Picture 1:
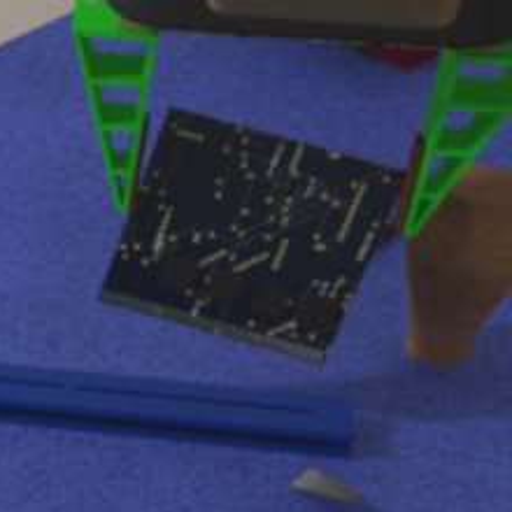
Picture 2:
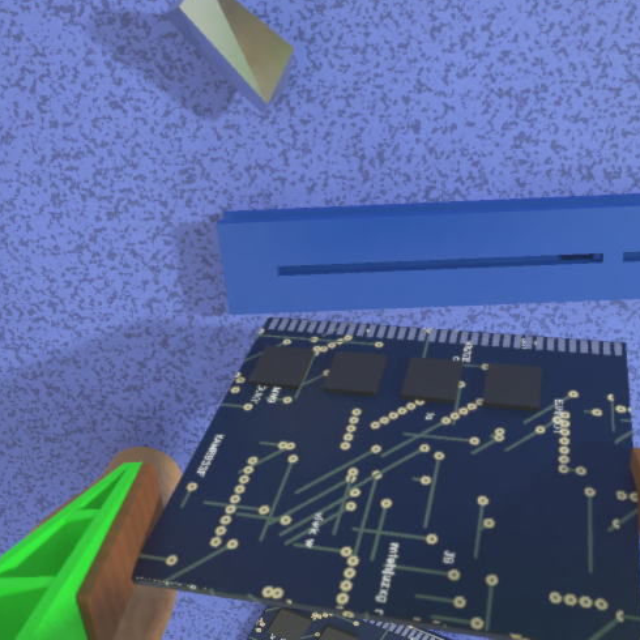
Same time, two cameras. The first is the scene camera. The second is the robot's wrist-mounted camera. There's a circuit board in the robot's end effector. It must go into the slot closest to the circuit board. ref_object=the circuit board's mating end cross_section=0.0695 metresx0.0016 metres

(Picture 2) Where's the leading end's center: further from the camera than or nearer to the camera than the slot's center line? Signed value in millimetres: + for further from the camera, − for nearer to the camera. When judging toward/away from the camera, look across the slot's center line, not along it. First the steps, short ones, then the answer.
Picture 2: leading end at [438, 331], slot at [438, 264]
Picture 1: leading end at [209, 331], slot at [193, 399]
Let g be the gap along the axis, d the offset away from picture 2's camera, and s the offset to the right in picture 2
s ≈ -1.4 mm
In picture 2 it looks 12.8 mm out along the axis: 0.39 g + 0.92 d + 0.01 s = 12.8
In picture 1 it looks 20.5 mm out along the axis: 0.86 g + 0.5 d - 0.08 s = 20.5
Solving: g = 20.7 mm, d = 5.1 mm
=> 5.1
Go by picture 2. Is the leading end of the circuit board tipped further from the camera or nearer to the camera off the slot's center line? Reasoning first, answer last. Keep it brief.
Leading end at [438, 331]
50 mm back along its center line: [384, 554]
If it were straight, that would be at [453, 507]
The difference has a component of 51.2 px further from the camera
At about 5.75 px/mm, that's 51.2 / 5.75 = 8.9 mm
Its tail end leans asin(8.9 / 50) = 10° that way, so its leading end points nearer to the camera
=> Nearer
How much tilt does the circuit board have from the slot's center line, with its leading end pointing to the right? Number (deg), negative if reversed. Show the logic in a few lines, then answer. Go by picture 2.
Leading end at [438, 331]
50 mm back along its center line: [384, 554]
If it were straight, that would be at [453, 507]
The difference has a component of 75.3 px to the left
At about 7.3 px/mm, that's 75.3 / 7.3 = 10.3 mm
Its tail end leans asin(10.3 / 50) = 12° that way, so its leading end points to the right
=> 12
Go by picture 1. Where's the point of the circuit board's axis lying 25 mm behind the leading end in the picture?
[241, 253]
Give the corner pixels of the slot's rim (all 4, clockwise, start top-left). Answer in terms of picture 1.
[78, 385], [310, 409], [310, 413], [78, 389]
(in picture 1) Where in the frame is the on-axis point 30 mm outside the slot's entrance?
[211, 312]
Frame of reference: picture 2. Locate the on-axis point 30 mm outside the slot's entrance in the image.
[445, 329]
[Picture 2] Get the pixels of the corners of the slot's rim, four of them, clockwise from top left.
[279, 266], [599, 253], [599, 263], [281, 275]
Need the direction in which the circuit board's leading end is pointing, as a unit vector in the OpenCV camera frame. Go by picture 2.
[0.20, -0.56, 0.80]
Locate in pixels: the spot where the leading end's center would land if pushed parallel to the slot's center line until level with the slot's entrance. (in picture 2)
[434, 287]
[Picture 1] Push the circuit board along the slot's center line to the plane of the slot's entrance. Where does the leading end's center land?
[197, 390]
